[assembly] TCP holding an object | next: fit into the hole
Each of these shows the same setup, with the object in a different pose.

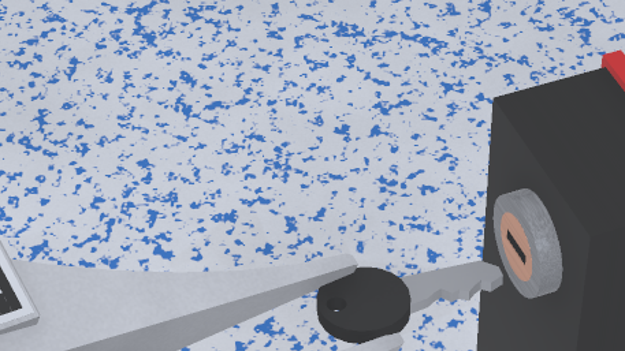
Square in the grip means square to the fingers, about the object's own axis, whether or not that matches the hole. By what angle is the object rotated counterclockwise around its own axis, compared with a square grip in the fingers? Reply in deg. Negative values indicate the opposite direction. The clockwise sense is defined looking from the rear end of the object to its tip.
+24

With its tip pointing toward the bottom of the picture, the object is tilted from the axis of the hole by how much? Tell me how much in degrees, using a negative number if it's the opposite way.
+5

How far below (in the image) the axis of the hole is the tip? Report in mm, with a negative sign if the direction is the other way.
+4.6

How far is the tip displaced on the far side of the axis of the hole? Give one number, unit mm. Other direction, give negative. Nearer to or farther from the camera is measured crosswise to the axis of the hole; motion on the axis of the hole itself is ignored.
+0.7
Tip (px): (500, 275)
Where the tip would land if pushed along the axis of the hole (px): (521, 269)

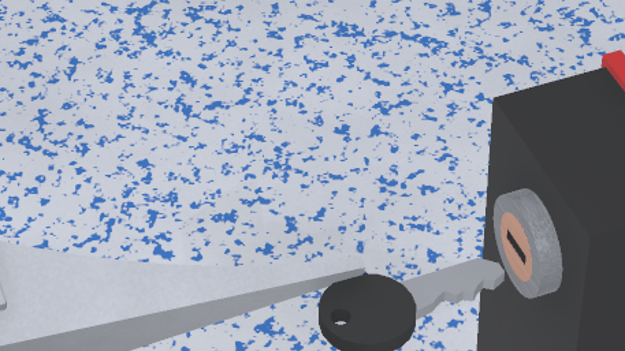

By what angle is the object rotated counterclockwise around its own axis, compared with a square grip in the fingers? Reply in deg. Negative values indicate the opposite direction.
+23

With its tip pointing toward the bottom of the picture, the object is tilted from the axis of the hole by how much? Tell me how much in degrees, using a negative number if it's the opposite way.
-1

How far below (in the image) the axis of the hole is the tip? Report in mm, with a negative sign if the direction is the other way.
+3.9

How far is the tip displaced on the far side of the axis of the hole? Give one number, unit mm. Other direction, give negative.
-9.7
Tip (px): (501, 272)
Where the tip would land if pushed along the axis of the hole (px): (538, 260)
